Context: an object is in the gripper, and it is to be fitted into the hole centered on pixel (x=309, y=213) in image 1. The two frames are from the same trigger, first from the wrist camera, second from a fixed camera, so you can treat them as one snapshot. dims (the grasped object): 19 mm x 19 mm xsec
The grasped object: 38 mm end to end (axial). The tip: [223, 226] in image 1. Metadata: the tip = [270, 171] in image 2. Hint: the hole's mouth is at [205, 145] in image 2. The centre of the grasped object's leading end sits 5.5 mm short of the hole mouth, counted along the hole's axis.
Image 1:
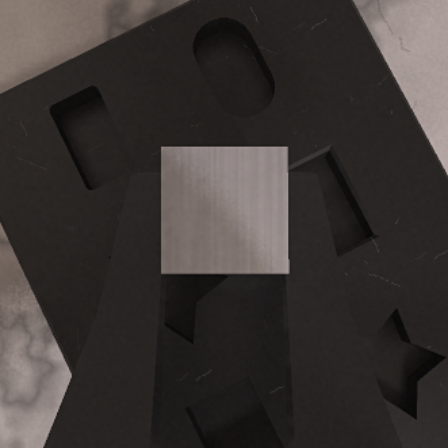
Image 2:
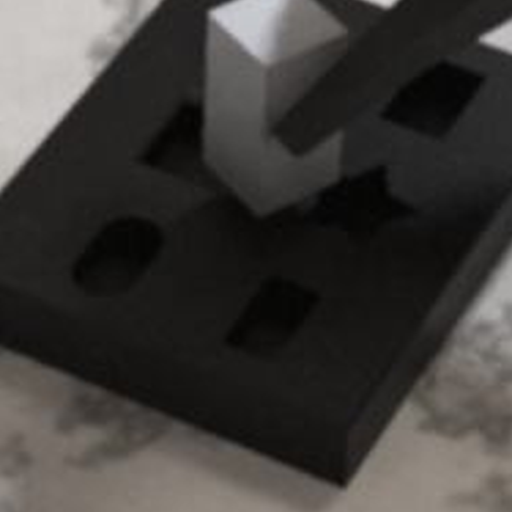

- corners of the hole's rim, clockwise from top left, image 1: [244, 192], [329, 149], [374, 234], [288, 278]
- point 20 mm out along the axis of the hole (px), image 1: [321, 200]
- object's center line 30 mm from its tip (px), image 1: [224, 213]
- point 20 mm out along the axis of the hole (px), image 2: [206, 71]
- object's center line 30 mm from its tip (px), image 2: [276, 54]
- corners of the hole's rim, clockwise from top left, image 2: [185, 98], [273, 131], [225, 193], [136, 159]
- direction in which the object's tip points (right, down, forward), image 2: [-0.05, 0.78, 0.63]
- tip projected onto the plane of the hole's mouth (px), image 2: [270, 191]
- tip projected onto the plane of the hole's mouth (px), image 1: [223, 228]
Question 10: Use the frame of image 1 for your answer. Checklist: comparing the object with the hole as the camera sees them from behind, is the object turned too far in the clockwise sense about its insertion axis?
Yes
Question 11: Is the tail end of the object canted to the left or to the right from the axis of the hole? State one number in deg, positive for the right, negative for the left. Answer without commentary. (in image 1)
1
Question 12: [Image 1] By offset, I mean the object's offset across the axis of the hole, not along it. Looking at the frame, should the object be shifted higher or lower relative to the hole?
Higher
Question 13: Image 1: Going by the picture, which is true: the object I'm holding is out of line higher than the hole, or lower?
lower
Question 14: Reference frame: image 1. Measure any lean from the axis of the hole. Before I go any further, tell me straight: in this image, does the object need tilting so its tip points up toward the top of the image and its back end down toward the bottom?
No
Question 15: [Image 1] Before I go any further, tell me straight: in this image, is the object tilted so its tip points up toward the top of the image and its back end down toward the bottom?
Yes
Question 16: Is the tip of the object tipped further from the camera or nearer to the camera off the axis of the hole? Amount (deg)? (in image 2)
nearer, 2 deg
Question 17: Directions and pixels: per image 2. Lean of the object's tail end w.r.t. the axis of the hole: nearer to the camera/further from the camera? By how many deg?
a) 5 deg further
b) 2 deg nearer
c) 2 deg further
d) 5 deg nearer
c
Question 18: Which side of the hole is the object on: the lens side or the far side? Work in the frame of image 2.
the lens side
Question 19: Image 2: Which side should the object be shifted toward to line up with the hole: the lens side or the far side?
the far side
